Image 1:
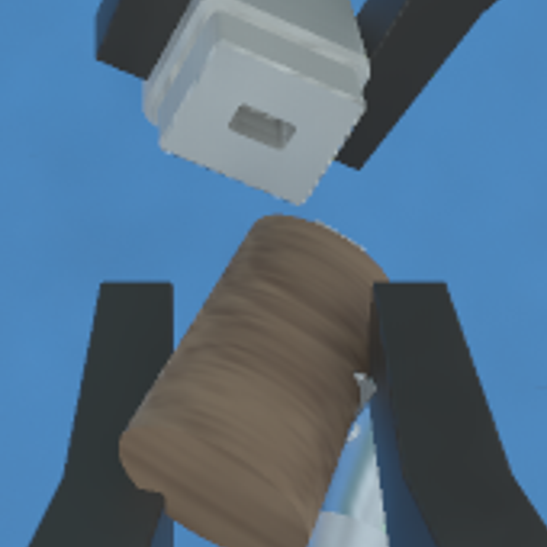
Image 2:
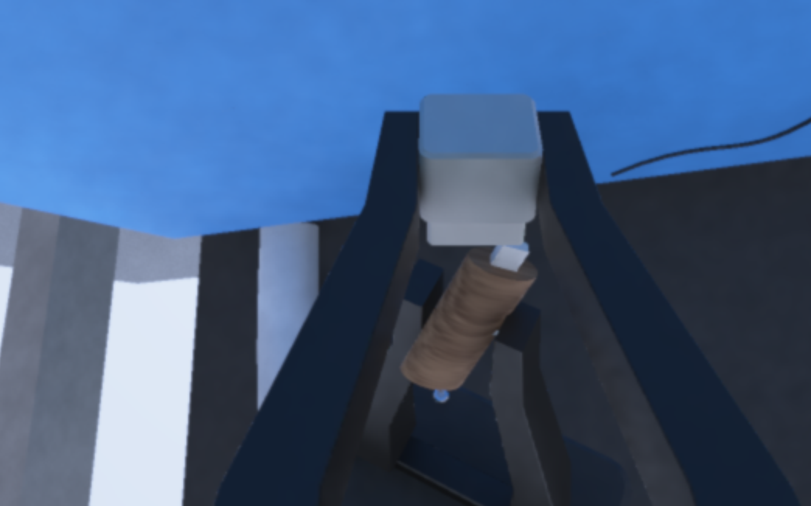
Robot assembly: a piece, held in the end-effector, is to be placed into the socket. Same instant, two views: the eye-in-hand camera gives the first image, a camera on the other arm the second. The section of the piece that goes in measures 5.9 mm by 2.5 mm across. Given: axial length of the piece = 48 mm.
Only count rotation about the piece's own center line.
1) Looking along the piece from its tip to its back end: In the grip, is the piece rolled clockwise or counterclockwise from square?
Counterclockwise
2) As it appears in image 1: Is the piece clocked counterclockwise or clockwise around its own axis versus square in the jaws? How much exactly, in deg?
Clockwise, 28°
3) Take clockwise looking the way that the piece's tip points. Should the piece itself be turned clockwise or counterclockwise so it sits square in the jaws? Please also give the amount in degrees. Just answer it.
Counterclockwise, 28°
